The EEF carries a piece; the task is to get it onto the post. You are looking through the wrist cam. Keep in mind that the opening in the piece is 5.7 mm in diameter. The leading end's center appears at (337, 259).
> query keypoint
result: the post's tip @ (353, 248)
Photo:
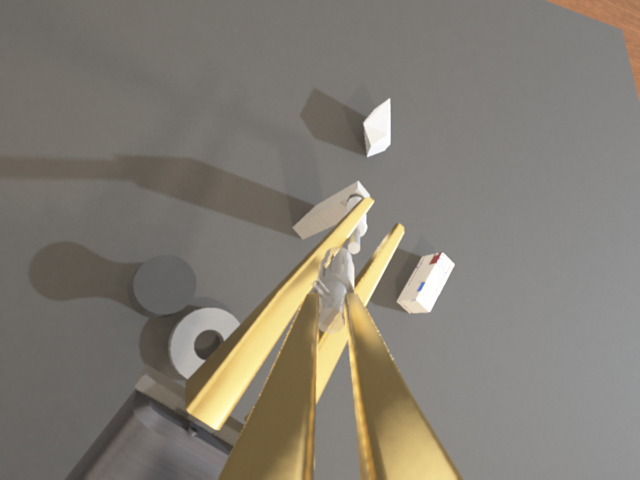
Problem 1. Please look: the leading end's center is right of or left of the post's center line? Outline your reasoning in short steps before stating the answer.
Leading end at (337, 259), post at (353, 248)
Gap along the axis ≈ 11.7 mm
Pushed straight on, it lands at (338, 250)
Its miss has a component of 14.6 px left
Scale that way ≈ 2.32 px/mm
Offset = 14.6 / 2.32 = 6.3 mm
So: Left

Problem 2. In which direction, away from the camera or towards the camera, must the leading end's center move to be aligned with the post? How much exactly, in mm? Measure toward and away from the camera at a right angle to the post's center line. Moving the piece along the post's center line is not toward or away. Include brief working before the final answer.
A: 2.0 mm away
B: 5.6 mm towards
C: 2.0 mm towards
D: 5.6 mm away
Leading end at (337, 259), post at (353, 248)
Gap along the axis ≈ 11.7 mm
Pushed straight on, it lands at (338, 250)
Its miss has a component of 4.3 px away from the camera
Scale that way ≈ 2.2 px/mm
Offset = 4.3 / 2.2 = 2.0 mm
So: C
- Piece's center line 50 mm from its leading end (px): (331, 315)
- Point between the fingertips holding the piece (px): (332, 299)
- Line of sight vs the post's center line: 18°
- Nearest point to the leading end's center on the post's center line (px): (353, 256)
